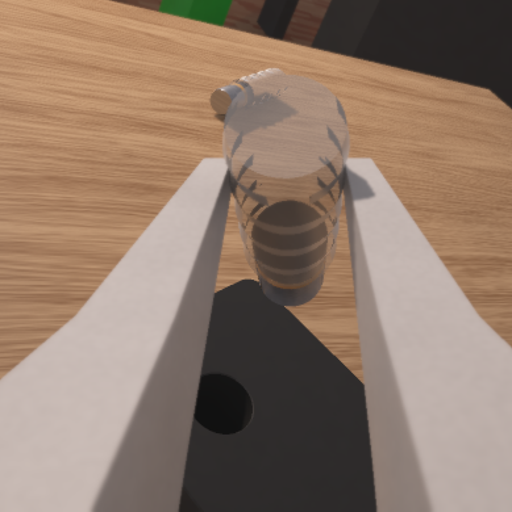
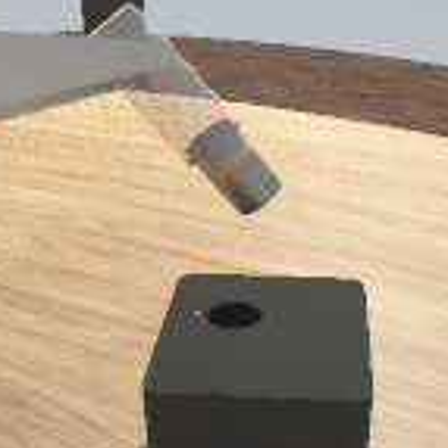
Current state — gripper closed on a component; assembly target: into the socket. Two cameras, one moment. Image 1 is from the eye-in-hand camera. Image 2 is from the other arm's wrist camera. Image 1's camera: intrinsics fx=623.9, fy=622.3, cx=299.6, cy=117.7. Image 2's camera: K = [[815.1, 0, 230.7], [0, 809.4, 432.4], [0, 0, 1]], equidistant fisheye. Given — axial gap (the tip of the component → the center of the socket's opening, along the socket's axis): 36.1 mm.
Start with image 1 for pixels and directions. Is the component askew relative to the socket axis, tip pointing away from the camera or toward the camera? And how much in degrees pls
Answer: 36° away
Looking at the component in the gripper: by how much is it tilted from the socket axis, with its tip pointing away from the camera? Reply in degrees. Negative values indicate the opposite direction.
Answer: 36
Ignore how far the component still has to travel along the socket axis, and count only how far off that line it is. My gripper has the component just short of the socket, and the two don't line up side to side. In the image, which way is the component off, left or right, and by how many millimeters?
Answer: Right, 0.8 mm
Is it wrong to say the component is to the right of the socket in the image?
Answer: No
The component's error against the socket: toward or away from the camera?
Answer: Away
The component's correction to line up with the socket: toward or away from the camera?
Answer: Toward
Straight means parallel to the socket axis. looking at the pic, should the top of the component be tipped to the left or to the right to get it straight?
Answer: right
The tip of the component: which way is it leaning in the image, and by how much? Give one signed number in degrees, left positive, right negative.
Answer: -9°
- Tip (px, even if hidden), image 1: x=291, y=274
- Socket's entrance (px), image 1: x=221, y=402
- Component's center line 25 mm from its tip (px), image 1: x=289, y=231
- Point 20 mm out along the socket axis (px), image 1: x=250, y=344
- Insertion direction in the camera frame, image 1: [-0.38, 0.83, 0.41]
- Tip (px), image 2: x=260, y=197
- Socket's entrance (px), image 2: x=234, y=314
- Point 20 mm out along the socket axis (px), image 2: x=232, y=253
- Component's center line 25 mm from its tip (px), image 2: x=202, y=131
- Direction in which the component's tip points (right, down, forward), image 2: [0.63, 0.61, 0.49]
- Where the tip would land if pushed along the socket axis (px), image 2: x=261, y=311
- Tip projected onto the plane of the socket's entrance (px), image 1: x=236, y=379
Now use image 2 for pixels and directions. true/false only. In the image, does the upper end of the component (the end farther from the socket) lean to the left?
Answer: true
